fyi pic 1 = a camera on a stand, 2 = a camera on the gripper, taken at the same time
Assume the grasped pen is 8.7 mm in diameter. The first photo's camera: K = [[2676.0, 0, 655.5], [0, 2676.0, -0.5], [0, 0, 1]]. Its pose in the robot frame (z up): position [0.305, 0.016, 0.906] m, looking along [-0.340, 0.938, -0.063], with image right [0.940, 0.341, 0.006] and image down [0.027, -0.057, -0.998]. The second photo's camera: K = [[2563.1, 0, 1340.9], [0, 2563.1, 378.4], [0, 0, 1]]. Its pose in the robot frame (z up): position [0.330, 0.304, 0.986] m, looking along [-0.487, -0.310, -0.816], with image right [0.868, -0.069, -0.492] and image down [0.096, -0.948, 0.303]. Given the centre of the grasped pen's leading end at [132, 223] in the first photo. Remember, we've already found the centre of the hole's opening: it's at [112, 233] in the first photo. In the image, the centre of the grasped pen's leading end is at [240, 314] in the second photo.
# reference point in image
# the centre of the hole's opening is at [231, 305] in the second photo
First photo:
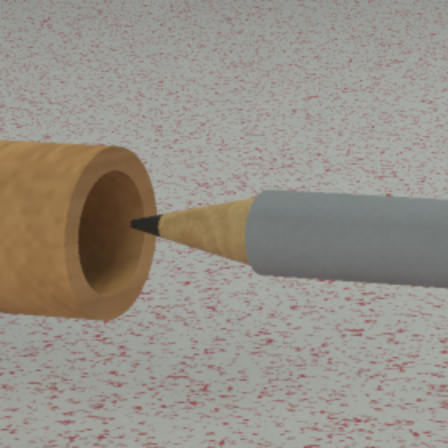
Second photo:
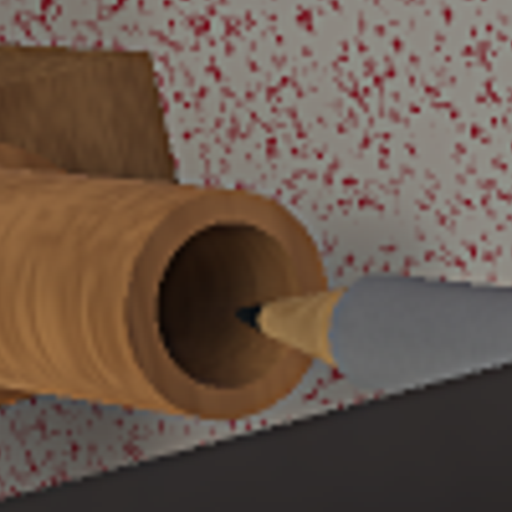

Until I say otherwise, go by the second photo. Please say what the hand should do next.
It's lined up and straight, so push it straight in.
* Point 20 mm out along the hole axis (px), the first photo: [285, 244]
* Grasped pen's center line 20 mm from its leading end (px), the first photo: [306, 234]
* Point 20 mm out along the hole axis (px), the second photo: [409, 327]
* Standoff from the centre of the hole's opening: 0.0025 m
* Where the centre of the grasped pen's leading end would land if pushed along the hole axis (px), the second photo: [218, 311]
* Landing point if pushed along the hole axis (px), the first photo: [111, 222]
